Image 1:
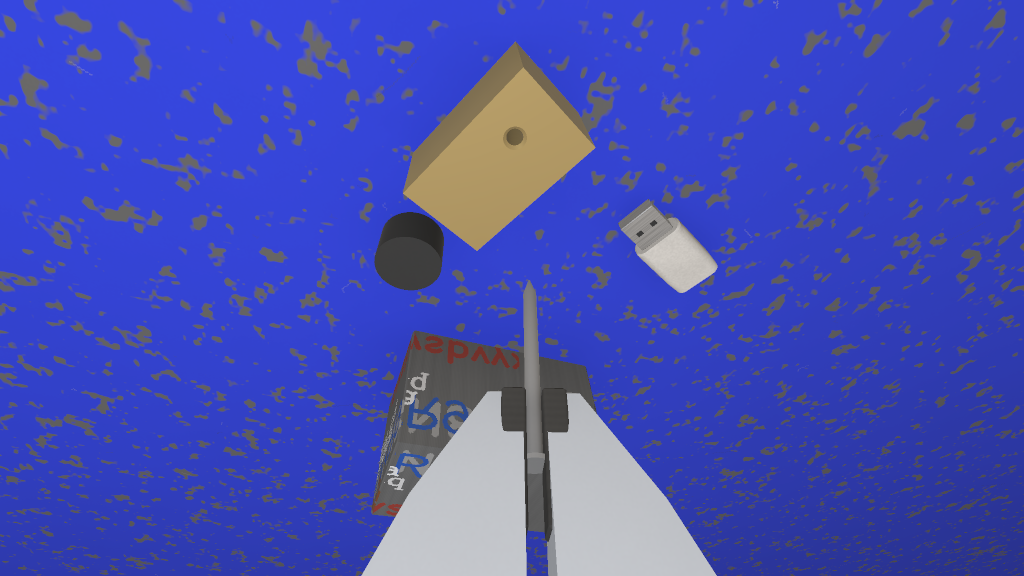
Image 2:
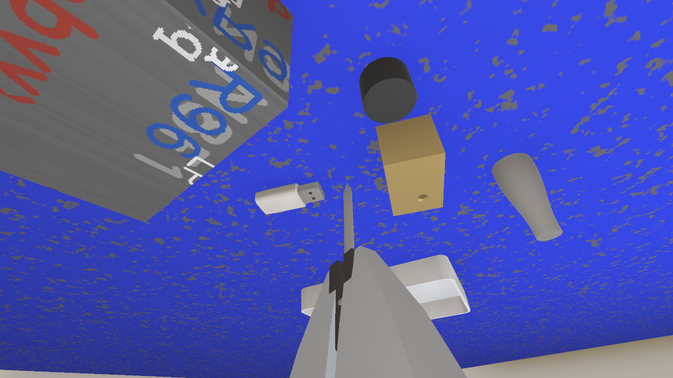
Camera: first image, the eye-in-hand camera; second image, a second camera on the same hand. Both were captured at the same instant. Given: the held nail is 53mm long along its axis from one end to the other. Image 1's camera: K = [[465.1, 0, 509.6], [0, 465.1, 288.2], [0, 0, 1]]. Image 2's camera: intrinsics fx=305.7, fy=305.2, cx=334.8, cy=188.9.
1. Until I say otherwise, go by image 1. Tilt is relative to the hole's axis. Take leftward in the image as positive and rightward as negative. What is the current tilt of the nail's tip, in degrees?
-4.6°
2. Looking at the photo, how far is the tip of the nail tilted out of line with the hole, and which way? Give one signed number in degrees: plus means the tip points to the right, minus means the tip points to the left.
4.6°
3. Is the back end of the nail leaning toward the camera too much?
No
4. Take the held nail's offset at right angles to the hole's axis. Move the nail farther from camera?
No
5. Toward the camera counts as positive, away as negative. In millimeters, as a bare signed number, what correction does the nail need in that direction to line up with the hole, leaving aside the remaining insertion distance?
40.4
